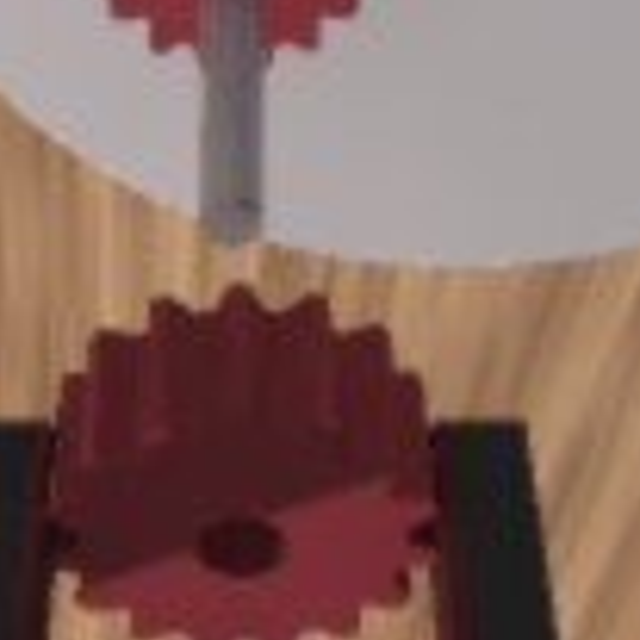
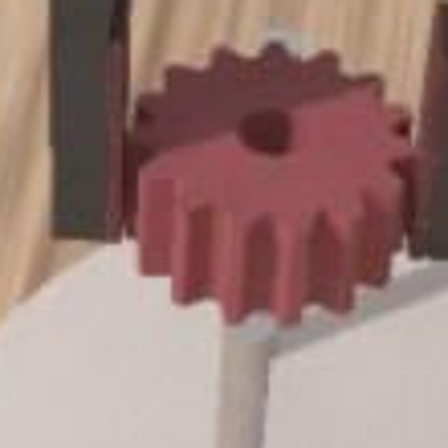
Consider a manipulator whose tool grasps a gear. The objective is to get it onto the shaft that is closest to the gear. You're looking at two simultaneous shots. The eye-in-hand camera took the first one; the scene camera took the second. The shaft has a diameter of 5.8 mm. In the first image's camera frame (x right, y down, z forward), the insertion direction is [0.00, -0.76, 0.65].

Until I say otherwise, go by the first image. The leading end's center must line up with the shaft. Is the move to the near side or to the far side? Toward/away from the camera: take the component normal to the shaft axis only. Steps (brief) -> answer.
The first image: leading end at (241, 417), shaft at (231, 222)
The second image: leading end at (264, 230), shaft at (248, 324)
Let g be the gap along the axis, d the offset away from the first image's camera, and s the offset to the right in the first image
s ≈ 0.8 mm
In the first image it looks 15.5 mm out along the axis: 0.66 g + 0.75 d = 15.5
In the second image it looks 10.0 mm out along the axis: 0.72 g - 0.7 d + 0.01 s = 10.0
Solving: g = 18.3 mm, d = 4.6 mm
=> Near side
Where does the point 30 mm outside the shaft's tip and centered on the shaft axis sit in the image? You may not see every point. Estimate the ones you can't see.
(230, 494)
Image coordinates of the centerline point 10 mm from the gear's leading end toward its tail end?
(242, 514)
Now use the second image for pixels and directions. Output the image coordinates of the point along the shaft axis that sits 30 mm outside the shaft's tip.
(264, 115)
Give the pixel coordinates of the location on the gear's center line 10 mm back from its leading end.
(270, 157)
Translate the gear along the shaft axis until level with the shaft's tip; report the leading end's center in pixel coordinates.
(254, 353)
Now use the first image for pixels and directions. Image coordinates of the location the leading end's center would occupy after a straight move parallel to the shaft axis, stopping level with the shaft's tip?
(241, 261)
